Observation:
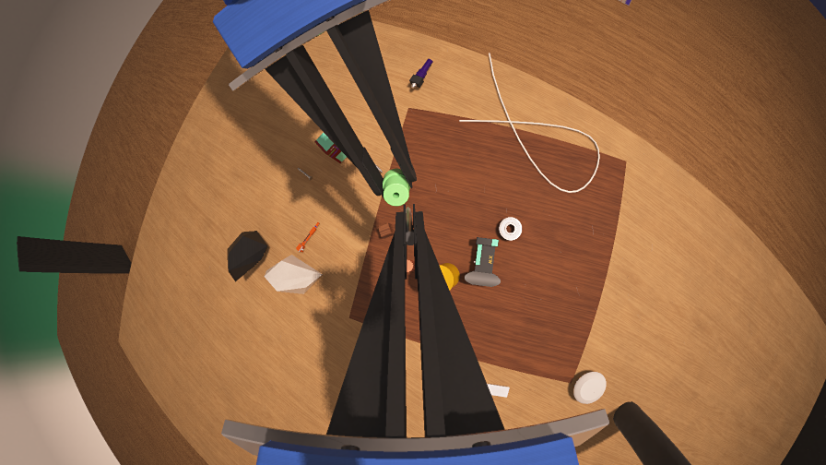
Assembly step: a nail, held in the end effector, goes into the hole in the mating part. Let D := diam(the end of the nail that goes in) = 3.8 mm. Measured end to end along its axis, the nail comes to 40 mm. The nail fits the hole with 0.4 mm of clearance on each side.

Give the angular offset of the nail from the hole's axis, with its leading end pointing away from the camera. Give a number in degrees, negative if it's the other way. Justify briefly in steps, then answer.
If it were straight, the nail would be seen about 30° from end-on
It's seen about 24° from end-on
Its rear end leans 30 - 24 = 6° nearer to the camera, so its leading end points further from the camera
Answer: 6
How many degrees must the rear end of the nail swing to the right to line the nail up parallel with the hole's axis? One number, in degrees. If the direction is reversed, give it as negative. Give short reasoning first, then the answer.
Leading end at x=407, y=207
30 mm back along its center line: x=409, y=229
If it were straight, that would be at x=408, y=234
The difference has a component of 1.1 px to the right
At about 1.82 px/mm, that's 1.1 / 1.82 = 0.6 mm
Its rear end leans asin(0.6 / 30) = 1° that way, so its leading end points to the left
Answer: -1
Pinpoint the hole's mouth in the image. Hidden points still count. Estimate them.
x=396, y=195
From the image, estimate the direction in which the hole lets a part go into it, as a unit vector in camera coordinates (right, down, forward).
[-0.03, -0.56, 0.83]
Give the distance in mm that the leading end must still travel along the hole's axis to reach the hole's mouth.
20.9 mm
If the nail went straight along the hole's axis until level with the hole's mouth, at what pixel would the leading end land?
x=407, y=192
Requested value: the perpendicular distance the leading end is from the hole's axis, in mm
8.1
